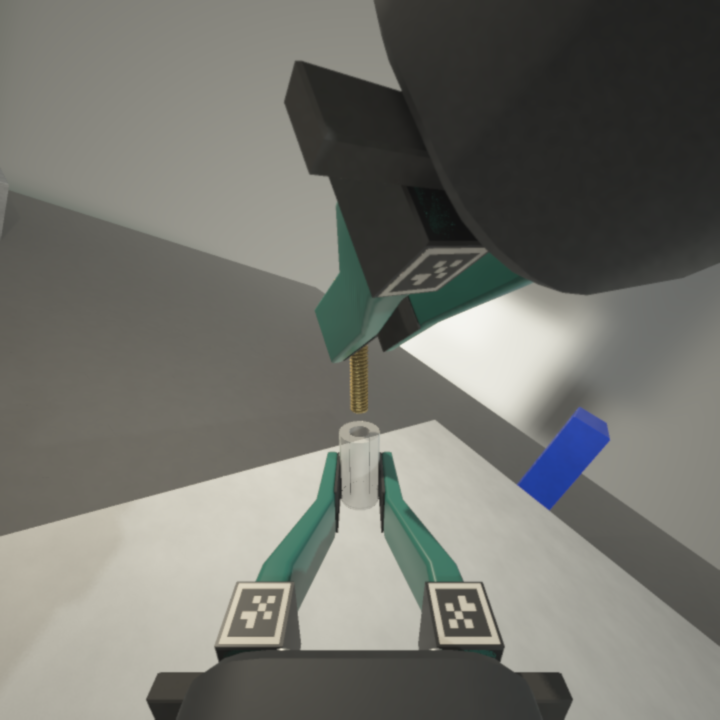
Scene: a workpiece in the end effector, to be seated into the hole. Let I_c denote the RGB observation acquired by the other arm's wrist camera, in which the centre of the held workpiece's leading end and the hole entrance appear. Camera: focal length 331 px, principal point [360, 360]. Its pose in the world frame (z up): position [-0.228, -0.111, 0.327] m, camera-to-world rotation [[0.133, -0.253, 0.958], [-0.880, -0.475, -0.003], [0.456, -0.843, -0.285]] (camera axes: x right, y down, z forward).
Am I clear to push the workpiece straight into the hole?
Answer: Yes. It's lined up and straight, so push it straight in.
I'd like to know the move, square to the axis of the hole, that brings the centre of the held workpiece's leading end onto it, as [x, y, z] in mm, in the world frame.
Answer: [0.0, 0.0, 0.0]
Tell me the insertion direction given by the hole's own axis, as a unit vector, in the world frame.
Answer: [0.08, -0.45, -0.89]
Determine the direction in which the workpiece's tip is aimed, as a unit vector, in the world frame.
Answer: [0.08, -0.45, -0.89]
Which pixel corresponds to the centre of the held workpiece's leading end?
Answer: [359, 409]
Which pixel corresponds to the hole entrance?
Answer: [359, 431]
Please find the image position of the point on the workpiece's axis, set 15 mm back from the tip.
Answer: [359, 378]
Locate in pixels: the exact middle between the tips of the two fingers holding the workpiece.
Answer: [355, 330]
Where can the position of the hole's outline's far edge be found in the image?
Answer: [359, 426]
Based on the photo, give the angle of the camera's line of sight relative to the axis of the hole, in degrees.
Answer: 58
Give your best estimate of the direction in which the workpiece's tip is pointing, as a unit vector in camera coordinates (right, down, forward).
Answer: [0.01, 0.94, 0.33]
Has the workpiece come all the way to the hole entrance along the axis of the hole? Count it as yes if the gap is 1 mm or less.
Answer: no
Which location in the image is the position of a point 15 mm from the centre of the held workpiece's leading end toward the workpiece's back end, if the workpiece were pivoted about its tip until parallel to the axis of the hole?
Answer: [359, 378]
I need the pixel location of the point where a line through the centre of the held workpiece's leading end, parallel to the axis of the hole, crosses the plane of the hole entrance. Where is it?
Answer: [359, 431]
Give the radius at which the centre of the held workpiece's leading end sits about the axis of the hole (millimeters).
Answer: 0
